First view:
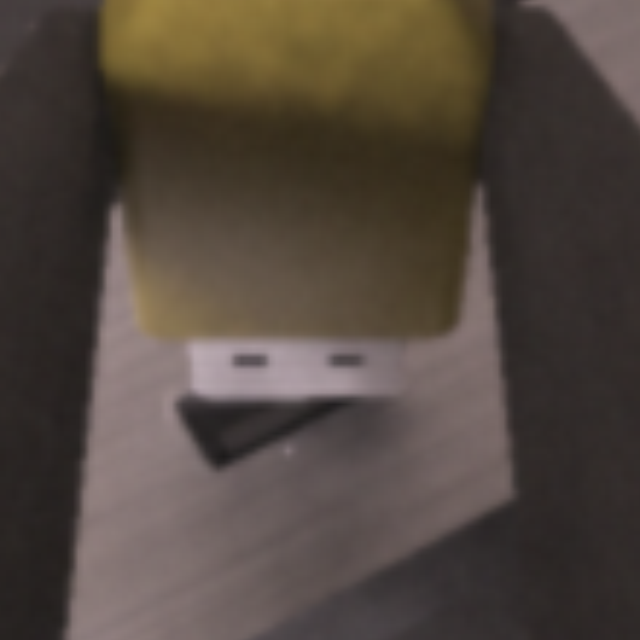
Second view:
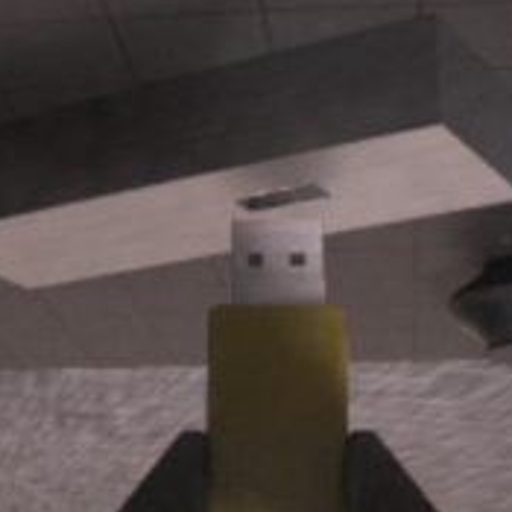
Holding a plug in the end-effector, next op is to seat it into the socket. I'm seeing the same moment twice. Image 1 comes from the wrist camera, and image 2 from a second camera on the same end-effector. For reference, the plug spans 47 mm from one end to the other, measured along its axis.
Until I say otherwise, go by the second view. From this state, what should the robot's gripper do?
Twist the plug 29.4 degrees counterclockwise, as seen from its rear end. Shift the plug 0.7 mm right. Then guide it straight in.
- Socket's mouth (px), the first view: x=287, y=389
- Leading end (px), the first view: x=298, y=363
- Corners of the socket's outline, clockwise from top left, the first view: x=170, y=402, x=358, y=306, x=403, y=376, x=213, y=474
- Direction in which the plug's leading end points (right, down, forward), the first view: [0.02, 0.59, 0.80]
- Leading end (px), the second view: x=276, y=223
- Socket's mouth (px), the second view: x=281, y=198
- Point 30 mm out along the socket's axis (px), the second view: x=282, y=422
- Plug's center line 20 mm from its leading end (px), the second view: x=277, y=372
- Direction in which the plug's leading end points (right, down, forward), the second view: [0.01, -0.96, 0.27]
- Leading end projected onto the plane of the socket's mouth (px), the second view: x=276, y=199
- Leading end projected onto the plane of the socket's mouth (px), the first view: x=298, y=385
